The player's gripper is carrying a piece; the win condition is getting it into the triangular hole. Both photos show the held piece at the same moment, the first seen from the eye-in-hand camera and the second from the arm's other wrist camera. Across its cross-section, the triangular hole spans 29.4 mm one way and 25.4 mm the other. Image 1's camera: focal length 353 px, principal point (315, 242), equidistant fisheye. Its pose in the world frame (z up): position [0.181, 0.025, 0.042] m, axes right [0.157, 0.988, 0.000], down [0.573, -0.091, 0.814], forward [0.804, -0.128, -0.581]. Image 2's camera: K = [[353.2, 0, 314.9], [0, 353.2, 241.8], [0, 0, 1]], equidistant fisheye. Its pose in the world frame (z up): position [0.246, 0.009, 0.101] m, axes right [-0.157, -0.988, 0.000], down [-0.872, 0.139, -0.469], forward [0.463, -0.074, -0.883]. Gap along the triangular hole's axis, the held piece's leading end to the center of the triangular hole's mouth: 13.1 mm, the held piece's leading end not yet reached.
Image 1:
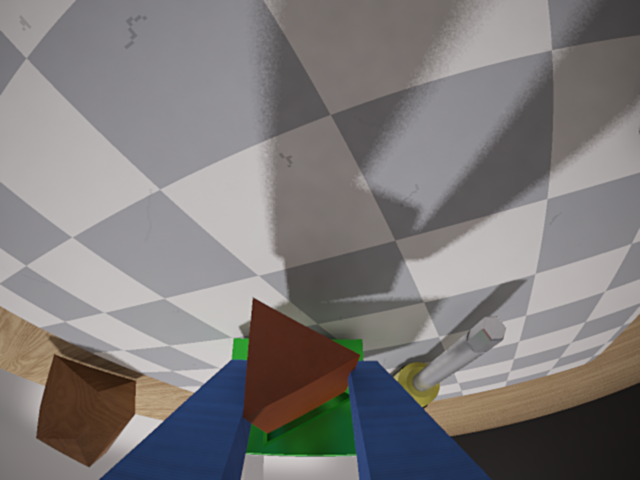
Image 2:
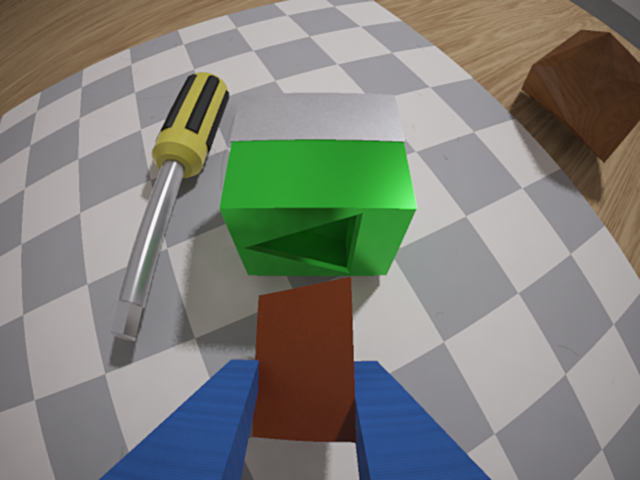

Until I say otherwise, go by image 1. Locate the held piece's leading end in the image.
(294, 390)

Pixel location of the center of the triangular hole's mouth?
(296, 395)

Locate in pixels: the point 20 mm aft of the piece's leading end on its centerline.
(289, 372)

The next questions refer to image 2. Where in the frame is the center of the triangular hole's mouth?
(317, 248)

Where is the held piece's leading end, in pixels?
(317, 295)

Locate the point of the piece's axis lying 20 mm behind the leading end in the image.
(317, 381)

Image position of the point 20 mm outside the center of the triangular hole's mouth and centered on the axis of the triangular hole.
(318, 325)

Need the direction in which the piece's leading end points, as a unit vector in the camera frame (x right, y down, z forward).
[0.00, -0.88, 0.47]

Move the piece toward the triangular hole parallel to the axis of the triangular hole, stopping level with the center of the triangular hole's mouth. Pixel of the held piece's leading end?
(316, 246)

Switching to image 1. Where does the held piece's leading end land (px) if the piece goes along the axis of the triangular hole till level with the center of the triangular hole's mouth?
(296, 399)

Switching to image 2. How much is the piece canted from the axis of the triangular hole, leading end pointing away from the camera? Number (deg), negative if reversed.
0

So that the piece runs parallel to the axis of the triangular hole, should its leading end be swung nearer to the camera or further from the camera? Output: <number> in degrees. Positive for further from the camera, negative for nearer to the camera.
0

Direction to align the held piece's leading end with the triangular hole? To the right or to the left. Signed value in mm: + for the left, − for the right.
-0.2

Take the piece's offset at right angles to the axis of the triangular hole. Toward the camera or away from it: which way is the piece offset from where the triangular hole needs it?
Toward

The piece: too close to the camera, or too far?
Too close

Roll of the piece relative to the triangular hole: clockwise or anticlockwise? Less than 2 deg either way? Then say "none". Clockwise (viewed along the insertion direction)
none

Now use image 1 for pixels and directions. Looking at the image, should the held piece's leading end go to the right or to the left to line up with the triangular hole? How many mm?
Left, 0.2 mm

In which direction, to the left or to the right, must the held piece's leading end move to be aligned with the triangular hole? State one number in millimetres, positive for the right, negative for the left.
-0.2

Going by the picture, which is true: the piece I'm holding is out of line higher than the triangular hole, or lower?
lower

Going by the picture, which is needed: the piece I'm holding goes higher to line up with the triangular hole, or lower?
higher
